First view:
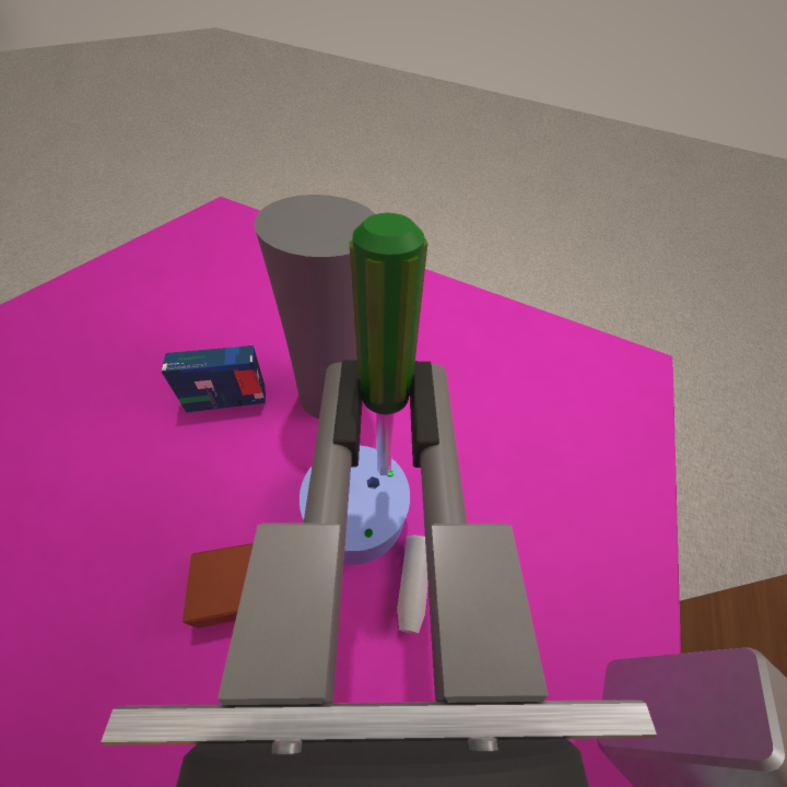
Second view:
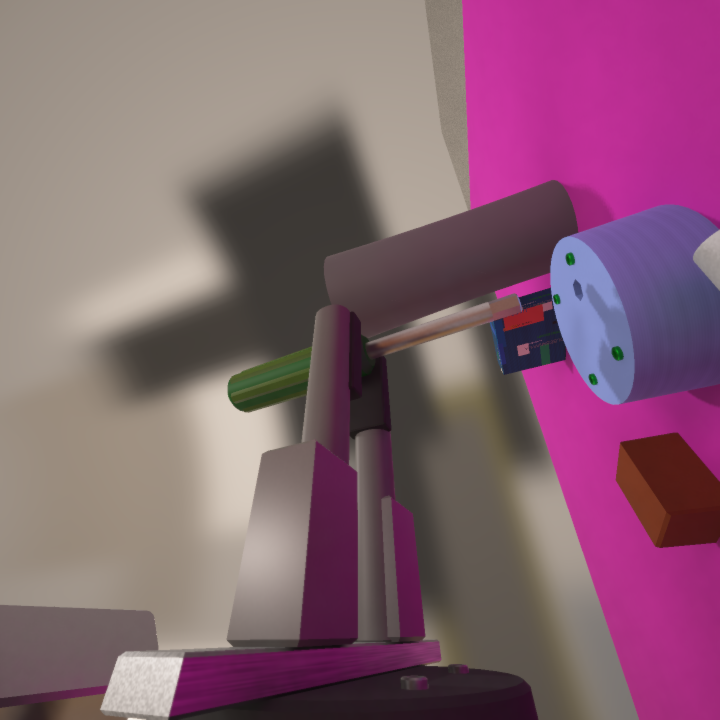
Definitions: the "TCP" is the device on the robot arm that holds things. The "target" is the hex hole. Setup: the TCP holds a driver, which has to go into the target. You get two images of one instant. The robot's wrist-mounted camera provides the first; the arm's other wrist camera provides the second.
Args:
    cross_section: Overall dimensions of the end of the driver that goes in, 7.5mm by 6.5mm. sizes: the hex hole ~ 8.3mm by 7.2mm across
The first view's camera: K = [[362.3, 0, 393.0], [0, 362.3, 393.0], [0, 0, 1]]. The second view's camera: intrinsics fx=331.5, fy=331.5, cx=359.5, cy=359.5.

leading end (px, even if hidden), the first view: (384, 470)
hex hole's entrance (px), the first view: (373, 482)
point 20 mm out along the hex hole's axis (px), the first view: (375, 467)
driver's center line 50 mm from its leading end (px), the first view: (385, 415)
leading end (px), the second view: (519, 302)
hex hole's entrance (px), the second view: (577, 290)
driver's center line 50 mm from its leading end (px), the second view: (391, 343)
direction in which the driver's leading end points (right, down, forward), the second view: [0.90, -0.29, -0.34]
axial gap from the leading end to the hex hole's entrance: 20.6 mm
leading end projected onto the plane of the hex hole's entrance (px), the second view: (581, 283)
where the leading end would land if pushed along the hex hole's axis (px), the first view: (381, 486)
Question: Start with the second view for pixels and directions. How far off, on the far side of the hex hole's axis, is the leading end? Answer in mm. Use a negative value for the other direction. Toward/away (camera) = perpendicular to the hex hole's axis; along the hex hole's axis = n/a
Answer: -4.9
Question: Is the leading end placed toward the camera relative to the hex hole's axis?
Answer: yes
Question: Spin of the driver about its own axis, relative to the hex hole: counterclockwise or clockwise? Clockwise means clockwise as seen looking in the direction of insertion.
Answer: counterclockwise
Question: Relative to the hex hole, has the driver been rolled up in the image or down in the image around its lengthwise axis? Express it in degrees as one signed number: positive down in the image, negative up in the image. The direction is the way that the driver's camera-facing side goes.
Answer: -18
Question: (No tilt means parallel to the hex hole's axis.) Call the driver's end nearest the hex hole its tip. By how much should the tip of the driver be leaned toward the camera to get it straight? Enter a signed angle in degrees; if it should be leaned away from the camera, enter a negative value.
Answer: -3°
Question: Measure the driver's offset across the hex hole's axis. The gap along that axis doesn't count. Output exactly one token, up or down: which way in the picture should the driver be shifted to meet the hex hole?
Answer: down
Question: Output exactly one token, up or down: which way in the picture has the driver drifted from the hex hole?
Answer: up
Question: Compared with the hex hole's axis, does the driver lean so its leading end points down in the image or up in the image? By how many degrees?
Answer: up, 2°
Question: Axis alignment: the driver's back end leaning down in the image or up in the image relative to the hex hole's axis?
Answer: down
